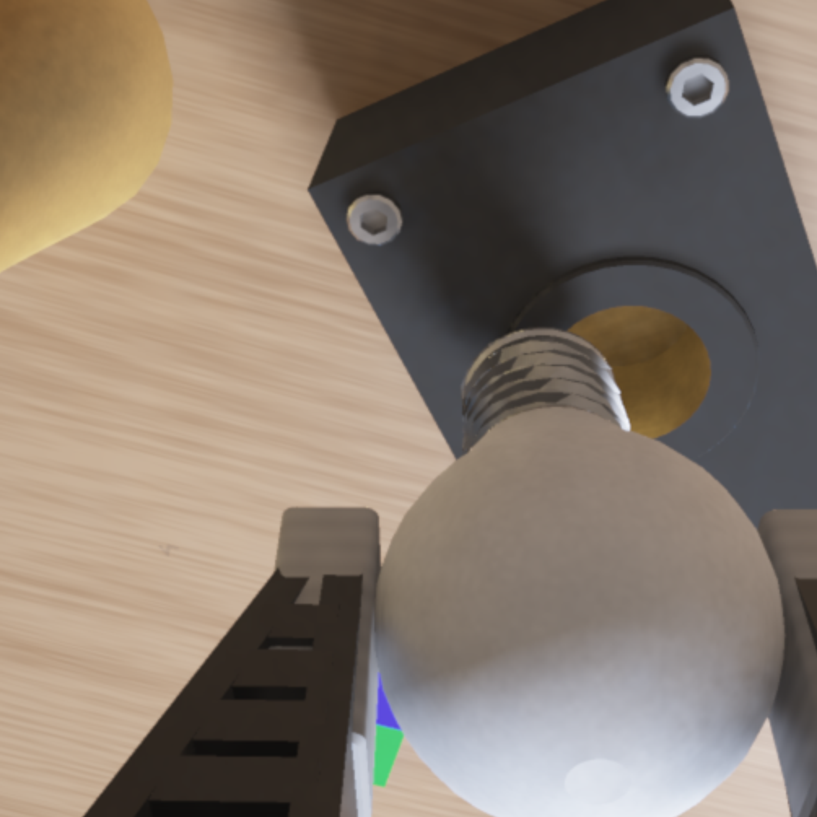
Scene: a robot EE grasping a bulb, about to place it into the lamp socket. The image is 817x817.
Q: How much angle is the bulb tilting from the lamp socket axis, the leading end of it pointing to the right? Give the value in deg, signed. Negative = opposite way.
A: -5
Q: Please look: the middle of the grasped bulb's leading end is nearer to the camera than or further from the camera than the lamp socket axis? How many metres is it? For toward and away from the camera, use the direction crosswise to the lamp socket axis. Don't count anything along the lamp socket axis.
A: 0.0031 m nearer
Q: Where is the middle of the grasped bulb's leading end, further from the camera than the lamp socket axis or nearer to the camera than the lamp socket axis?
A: Nearer
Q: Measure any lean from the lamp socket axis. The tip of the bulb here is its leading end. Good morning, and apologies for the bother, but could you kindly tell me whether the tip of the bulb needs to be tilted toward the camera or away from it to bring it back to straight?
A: Toward
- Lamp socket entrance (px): (627, 377)
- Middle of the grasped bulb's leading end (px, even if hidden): (537, 392)
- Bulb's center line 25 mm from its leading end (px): (559, 534)
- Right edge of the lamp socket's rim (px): (710, 372)
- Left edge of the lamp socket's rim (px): (546, 381)
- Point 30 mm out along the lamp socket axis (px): (647, 552)
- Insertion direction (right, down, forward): [0.10, -0.56, 0.82]
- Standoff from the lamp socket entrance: 0.0069 m
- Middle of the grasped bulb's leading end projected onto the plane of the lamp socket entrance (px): (538, 358)
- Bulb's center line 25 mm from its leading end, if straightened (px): (536, 544)
